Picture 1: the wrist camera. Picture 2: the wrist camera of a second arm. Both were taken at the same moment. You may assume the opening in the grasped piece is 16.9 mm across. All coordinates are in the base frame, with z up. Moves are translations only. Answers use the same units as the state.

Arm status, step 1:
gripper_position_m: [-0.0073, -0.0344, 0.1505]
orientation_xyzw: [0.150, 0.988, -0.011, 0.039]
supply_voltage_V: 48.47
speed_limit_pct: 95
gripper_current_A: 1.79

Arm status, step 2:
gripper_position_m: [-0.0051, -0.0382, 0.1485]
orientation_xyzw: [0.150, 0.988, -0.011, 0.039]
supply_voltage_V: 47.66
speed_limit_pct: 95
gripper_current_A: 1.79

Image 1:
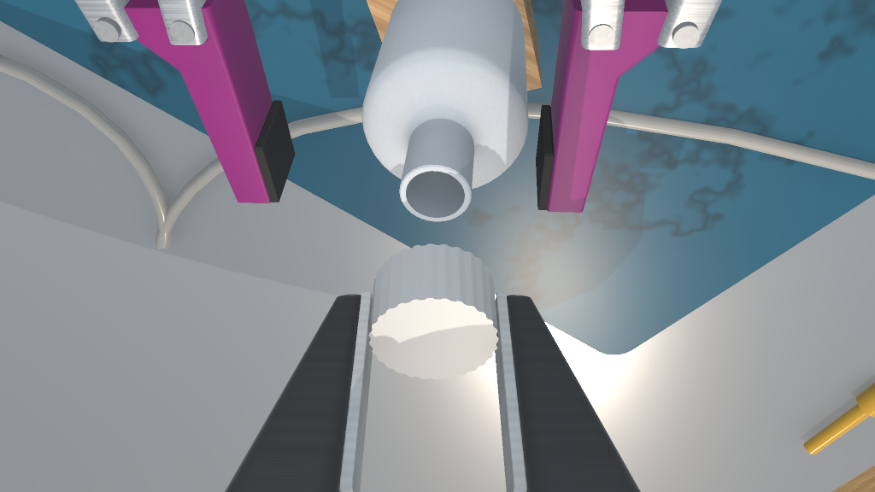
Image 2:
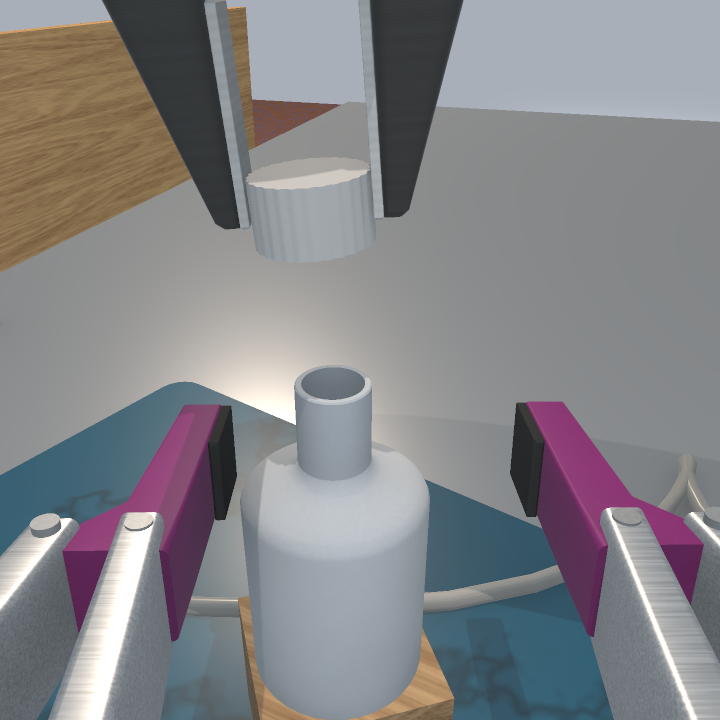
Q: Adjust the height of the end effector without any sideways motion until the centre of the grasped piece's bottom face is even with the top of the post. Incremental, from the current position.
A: [0.0000, 0.0000, -0.0304]
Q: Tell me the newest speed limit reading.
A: 95%
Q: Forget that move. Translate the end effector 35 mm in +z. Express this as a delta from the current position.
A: [0.0000, 0.0000, 0.0350]
